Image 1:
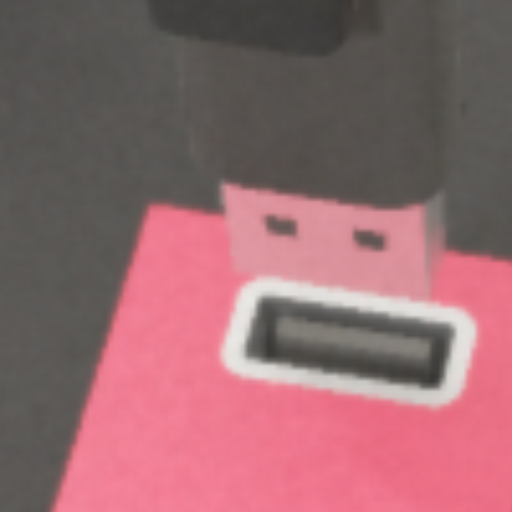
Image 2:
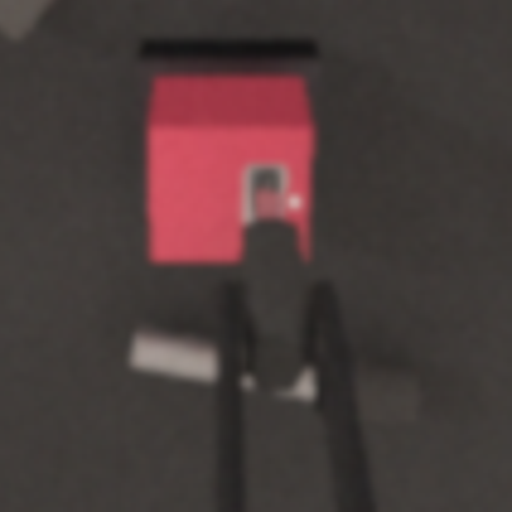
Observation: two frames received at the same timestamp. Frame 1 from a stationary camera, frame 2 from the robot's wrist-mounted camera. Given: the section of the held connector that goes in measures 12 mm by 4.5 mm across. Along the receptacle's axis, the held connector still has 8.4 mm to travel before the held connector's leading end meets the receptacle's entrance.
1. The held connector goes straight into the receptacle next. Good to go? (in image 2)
Yes. It's lined up and straight, so guide it straight in.

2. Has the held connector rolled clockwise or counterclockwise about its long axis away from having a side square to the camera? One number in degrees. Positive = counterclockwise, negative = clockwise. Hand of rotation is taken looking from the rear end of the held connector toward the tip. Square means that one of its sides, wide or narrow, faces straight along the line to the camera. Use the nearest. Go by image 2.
-5
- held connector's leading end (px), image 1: (340, 260)
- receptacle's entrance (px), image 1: (349, 342)
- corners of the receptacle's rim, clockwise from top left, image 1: (259, 293), (458, 325), (441, 391), (240, 359)
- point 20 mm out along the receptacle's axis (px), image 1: (331, 141)
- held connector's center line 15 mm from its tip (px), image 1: (324, 102)
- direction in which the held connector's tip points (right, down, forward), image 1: [-0.06, 0.52, 0.85]
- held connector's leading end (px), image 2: (267, 222)
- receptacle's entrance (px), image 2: (265, 201)
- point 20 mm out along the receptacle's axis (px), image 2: (269, 256)
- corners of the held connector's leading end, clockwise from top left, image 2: (255, 191), (281, 191), (279, 252), (253, 252)
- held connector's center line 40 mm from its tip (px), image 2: (276, 353)
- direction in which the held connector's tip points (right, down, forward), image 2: [0.01, -0.44, 0.90]
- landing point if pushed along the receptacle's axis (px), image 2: (265, 200)
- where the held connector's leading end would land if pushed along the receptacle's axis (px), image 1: (347, 340)
